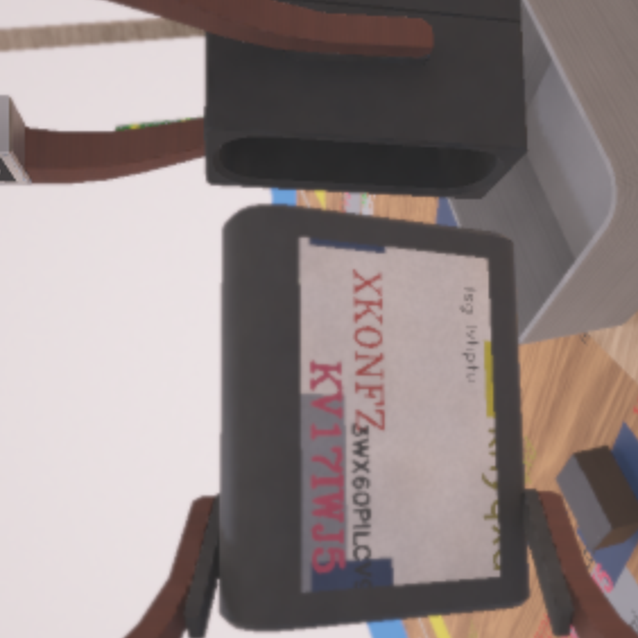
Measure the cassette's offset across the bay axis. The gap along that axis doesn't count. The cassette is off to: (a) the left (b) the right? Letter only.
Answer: b
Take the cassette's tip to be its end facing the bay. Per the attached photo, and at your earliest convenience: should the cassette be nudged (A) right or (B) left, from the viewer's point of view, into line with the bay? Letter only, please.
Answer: B
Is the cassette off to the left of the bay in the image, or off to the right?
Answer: It's off to the right.
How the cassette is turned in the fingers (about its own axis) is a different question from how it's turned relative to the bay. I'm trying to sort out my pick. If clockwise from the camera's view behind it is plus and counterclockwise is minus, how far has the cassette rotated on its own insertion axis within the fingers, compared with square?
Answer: 25.0°
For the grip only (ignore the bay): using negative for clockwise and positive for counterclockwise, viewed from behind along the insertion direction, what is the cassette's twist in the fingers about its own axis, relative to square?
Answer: -25.0°
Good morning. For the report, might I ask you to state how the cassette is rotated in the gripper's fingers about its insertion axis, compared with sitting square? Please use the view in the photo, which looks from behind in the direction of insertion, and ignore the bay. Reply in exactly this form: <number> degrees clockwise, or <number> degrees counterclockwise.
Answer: 25.0 degrees clockwise
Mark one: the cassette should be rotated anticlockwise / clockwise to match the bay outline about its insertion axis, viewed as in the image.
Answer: anticlockwise
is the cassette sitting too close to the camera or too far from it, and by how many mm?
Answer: too close to the camera, 14 mm
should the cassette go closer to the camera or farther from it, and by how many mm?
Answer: farther from the camera, 14 mm
